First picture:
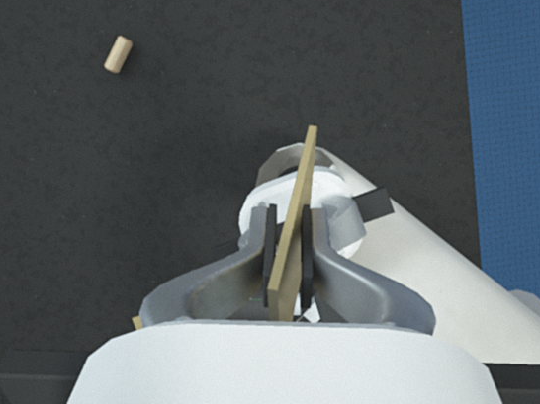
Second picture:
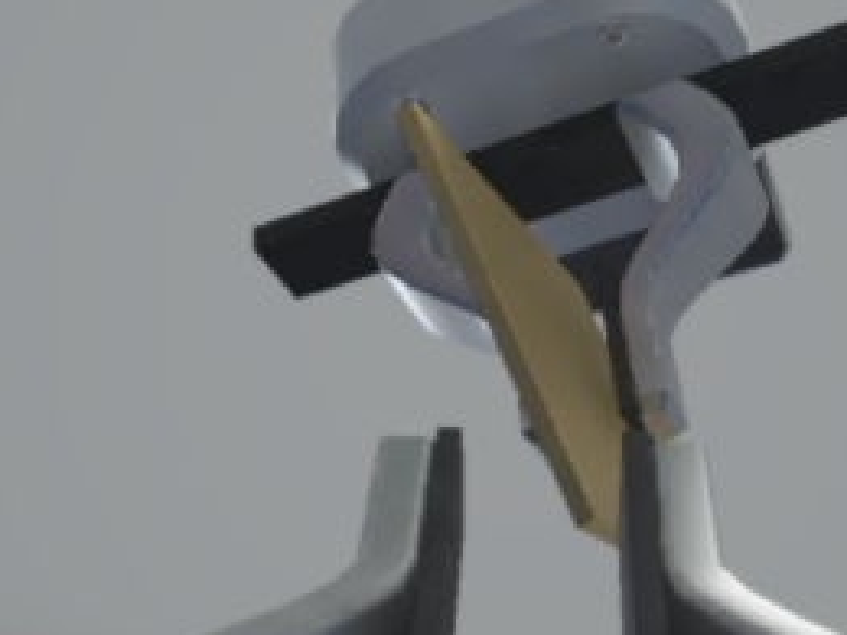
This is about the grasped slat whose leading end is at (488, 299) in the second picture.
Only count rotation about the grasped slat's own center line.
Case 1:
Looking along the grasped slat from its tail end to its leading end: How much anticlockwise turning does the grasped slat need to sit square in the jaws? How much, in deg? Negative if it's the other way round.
11
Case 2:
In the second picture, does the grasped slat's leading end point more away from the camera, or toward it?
Toward
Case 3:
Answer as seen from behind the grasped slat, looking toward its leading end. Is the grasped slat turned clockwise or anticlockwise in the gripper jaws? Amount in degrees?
11° clockwise
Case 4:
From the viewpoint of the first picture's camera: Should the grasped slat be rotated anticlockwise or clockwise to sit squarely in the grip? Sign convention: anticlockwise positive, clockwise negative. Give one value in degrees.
11
